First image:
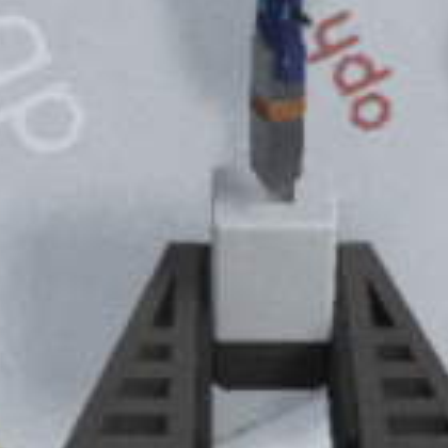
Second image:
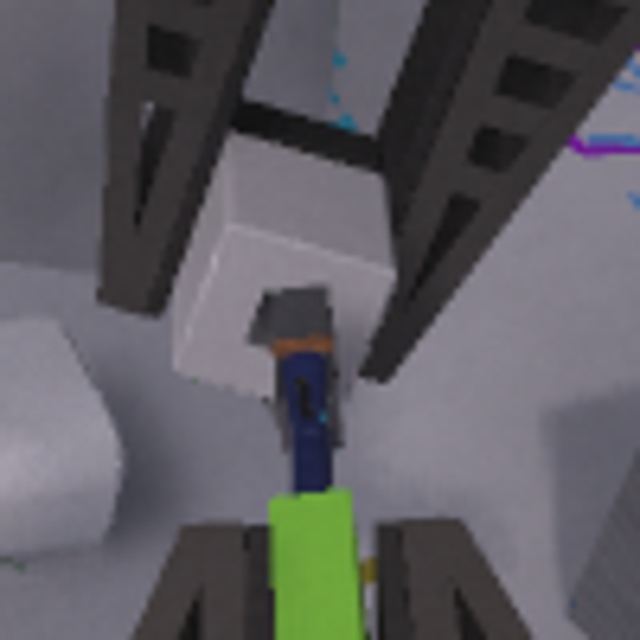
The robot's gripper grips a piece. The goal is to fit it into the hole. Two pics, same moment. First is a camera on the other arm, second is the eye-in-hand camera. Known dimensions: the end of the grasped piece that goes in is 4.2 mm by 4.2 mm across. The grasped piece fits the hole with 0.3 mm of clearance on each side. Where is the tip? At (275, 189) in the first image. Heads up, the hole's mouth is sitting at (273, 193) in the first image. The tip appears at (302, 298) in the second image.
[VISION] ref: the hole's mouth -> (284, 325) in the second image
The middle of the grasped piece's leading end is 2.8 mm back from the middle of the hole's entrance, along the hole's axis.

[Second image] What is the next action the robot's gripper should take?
Roll the piece 25.9 deg clockwise, as seen from its rear end. Move the piece 1.4 mm left and 3.8 mm away from the camera. Then push it straight in.
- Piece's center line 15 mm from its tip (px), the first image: (278, 62)
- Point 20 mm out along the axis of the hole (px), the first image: (276, 25)
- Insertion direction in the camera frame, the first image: [0.00, 0.82, 0.57]
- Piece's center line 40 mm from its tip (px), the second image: (322, 617)
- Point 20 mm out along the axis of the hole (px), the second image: (292, 470)
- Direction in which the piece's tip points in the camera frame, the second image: [-0.03, -0.57, 0.82]
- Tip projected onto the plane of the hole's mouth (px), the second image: (300, 279)
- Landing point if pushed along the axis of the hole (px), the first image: (275, 211)
